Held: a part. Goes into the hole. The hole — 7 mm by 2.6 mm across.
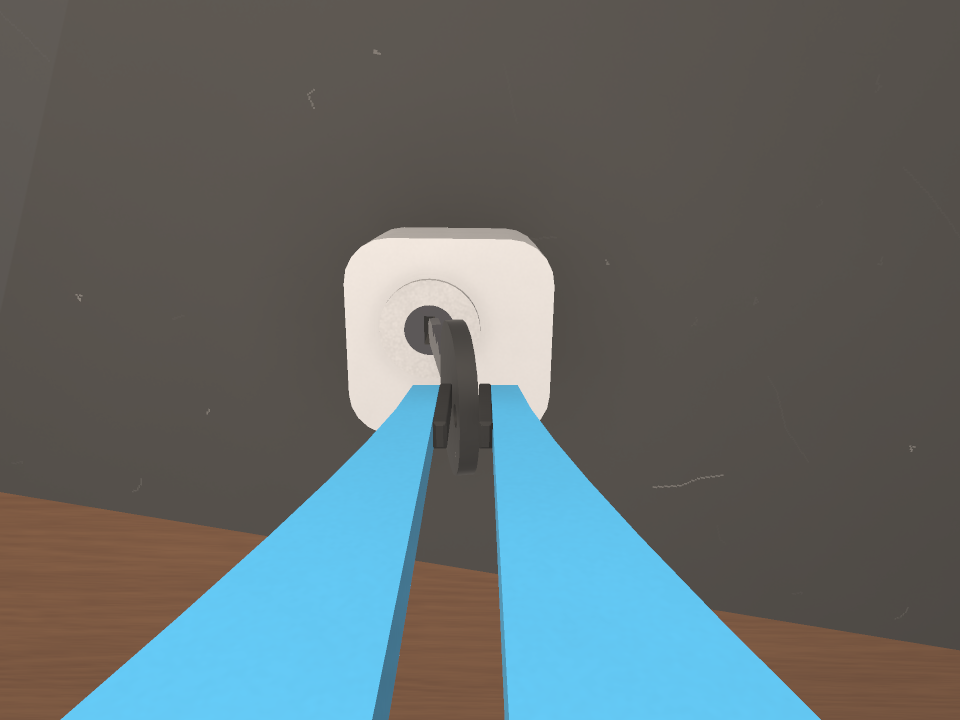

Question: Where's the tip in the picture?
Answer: (432, 326)

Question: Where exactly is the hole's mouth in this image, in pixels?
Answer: (429, 330)

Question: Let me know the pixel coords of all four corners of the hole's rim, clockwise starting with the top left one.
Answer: (424, 316), (434, 316), (435, 344), (424, 344)

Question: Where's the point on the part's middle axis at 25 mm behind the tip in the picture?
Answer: (445, 363)

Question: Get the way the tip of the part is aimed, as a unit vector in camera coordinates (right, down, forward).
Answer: [-0.17, -0.33, 0.93]

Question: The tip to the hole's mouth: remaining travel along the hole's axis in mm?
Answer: Unclear when looking along the axis: about 4 to 21 mm. A side view would settle it.

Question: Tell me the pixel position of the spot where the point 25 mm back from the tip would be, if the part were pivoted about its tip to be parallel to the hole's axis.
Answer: (423, 356)

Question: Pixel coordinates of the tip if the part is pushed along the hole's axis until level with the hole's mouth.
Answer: (434, 321)

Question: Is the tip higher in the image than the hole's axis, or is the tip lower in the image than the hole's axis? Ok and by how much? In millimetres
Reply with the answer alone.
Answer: Higher, 2.3 mm

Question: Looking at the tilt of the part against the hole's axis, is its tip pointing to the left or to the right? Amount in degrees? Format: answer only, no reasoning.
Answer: Left, 9.9°

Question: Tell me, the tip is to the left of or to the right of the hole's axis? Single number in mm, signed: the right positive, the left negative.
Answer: 1.2

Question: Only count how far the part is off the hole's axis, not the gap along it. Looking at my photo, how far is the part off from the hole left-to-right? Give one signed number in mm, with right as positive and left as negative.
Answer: +1.2 mm

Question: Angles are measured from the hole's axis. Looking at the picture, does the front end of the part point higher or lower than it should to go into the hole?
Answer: higher

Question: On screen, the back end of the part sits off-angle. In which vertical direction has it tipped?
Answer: Down
